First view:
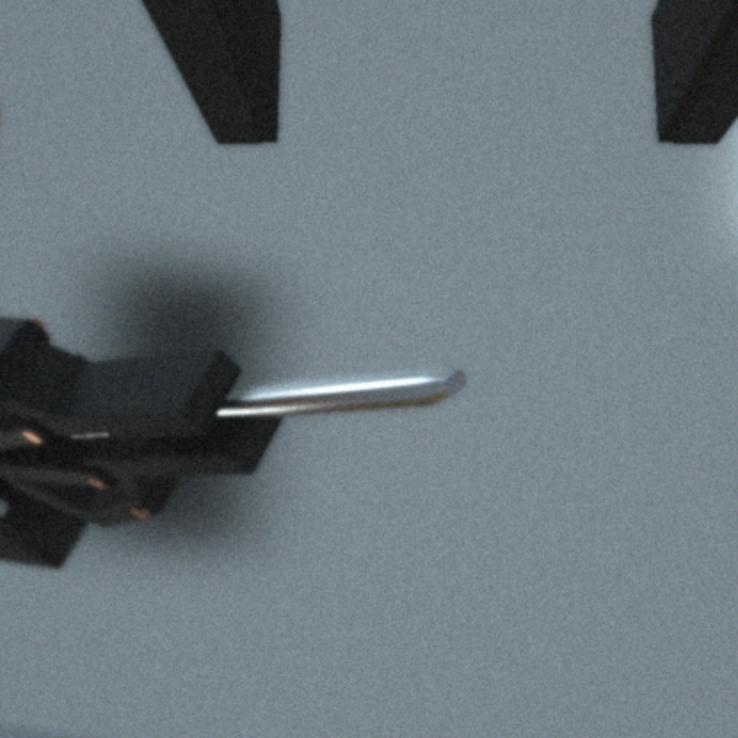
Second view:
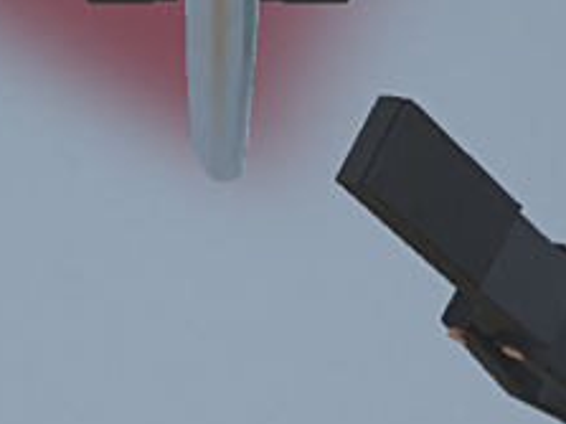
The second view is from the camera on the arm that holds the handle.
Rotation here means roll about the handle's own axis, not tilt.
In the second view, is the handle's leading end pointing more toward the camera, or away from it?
away
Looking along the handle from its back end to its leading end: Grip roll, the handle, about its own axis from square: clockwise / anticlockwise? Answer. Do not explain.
anticlockwise
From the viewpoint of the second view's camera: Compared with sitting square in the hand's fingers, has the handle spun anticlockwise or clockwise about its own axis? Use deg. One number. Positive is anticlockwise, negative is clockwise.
26
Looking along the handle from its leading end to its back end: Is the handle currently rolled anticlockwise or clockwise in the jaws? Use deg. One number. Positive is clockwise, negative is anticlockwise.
26
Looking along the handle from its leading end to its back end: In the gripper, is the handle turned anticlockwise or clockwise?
clockwise
